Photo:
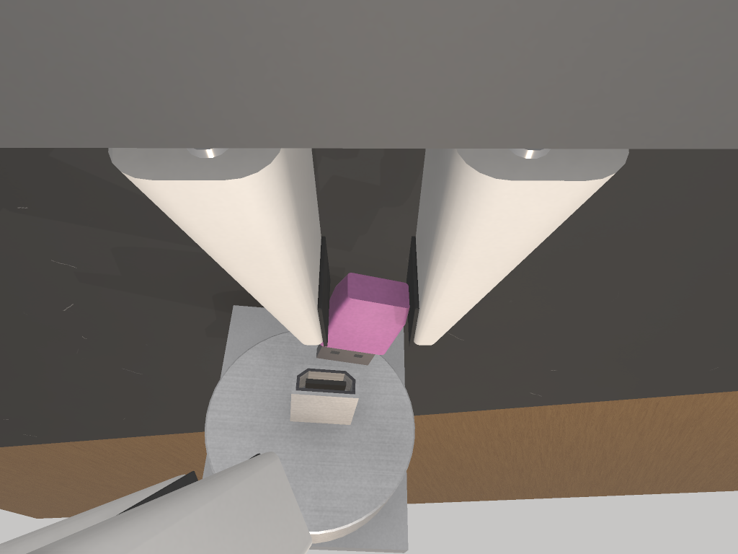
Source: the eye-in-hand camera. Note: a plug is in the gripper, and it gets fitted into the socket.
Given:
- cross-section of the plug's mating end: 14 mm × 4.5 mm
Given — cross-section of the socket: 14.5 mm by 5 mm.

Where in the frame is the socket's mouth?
[326, 380]
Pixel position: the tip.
[342, 354]
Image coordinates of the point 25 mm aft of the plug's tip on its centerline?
[372, 302]
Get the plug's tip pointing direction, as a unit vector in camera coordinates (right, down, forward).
[-0.31, 0.58, 0.75]
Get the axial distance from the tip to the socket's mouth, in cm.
1.06 cm
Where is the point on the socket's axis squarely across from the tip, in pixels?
[329, 364]
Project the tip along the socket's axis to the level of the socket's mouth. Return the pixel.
[338, 371]
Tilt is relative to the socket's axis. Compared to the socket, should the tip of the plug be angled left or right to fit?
Right.
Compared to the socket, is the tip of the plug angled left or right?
Left.
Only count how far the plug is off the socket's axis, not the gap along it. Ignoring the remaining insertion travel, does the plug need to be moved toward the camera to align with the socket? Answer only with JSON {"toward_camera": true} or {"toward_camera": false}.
{"toward_camera": true}
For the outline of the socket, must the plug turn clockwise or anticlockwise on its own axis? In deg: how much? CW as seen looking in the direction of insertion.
Clockwise, 1°
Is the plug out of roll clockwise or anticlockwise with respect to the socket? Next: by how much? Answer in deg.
Anticlockwise, 1°
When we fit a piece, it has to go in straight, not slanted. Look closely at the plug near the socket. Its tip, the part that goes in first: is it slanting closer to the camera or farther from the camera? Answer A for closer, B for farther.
A
